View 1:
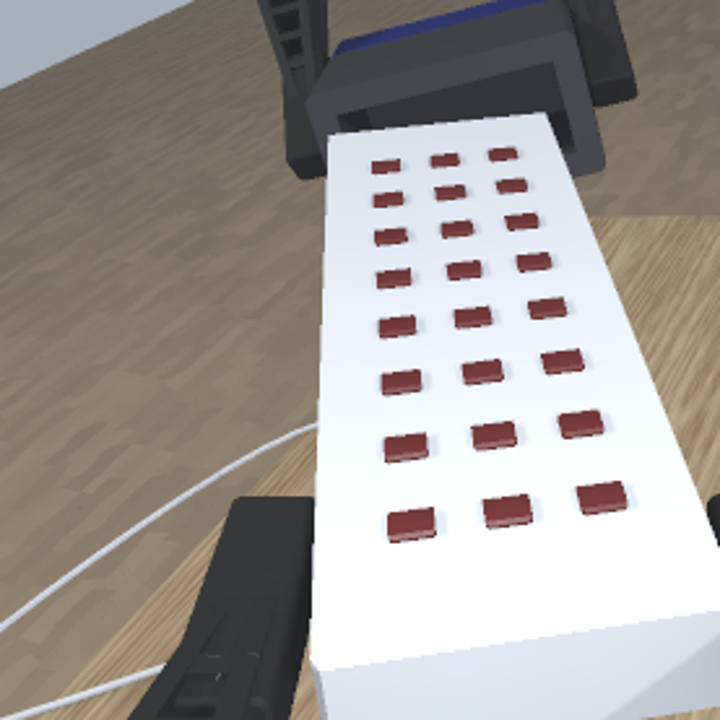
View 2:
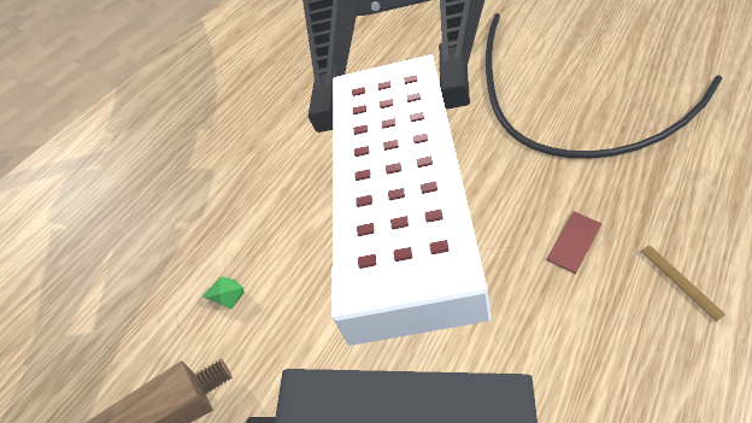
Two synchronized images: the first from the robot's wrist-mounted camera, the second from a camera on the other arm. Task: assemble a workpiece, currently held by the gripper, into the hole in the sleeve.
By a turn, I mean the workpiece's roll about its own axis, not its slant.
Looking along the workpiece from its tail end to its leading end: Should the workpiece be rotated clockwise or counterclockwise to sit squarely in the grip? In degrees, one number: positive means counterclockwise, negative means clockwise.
-3
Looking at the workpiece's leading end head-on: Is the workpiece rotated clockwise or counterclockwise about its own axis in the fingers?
clockwise
